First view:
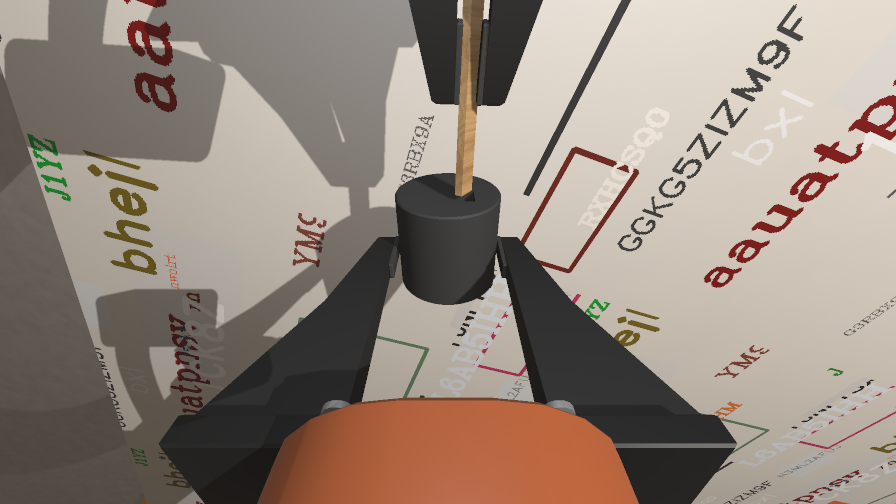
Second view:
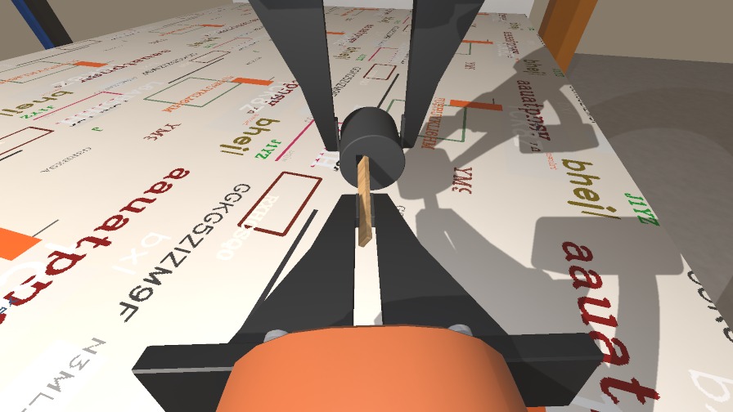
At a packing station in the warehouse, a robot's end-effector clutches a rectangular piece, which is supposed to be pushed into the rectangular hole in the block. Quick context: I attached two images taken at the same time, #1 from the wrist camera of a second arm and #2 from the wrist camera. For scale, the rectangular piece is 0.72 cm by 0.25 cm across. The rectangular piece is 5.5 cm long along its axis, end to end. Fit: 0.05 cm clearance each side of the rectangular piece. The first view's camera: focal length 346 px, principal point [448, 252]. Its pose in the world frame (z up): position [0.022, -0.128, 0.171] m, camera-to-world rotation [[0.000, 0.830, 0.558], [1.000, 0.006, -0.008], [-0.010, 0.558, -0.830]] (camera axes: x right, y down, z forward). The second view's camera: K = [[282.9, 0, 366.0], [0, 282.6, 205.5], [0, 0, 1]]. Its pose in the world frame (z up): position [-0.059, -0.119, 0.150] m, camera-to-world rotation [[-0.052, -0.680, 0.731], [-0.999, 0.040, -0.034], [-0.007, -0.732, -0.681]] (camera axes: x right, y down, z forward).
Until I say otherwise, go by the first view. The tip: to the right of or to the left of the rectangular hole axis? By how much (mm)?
Left, 2.0 mm
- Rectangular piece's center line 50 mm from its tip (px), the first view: [473, 14]

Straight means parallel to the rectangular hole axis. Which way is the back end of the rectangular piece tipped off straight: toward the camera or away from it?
The back end is tipped away from the camera.

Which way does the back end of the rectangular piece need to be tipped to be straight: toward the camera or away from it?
The back end needs to be tipped toward the camera.
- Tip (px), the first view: [463, 193]

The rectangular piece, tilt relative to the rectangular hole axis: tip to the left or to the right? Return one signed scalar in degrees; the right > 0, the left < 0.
-1

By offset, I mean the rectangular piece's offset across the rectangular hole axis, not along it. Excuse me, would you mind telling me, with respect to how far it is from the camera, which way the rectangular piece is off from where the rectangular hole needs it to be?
Too near the camera
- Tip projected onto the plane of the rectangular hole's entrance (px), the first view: [463, 198]
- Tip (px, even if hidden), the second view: [363, 160]

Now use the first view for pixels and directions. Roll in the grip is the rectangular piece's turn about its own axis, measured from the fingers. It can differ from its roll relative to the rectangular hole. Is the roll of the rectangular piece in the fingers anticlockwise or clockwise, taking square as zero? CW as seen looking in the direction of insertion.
Clockwise
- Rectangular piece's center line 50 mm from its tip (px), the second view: [364, 233]
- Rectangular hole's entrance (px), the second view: [359, 161]
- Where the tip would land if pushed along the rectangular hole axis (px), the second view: [363, 159]
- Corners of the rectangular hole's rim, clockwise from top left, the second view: [355, 155], [362, 154], [362, 167], [356, 167]
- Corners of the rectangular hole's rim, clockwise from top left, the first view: [463, 191], [473, 191], [475, 201], [464, 201]
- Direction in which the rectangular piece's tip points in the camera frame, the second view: [-0.02, -0.73, 0.68]
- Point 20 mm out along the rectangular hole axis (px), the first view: [471, 137]
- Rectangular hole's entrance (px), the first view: [469, 196]

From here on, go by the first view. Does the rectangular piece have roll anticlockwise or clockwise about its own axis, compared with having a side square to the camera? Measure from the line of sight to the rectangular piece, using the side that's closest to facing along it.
Clockwise

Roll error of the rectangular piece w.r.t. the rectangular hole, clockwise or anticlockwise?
Clockwise

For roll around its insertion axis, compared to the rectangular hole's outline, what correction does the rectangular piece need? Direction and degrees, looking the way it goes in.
Counterclockwise 31°
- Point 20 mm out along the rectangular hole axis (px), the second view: [360, 183]
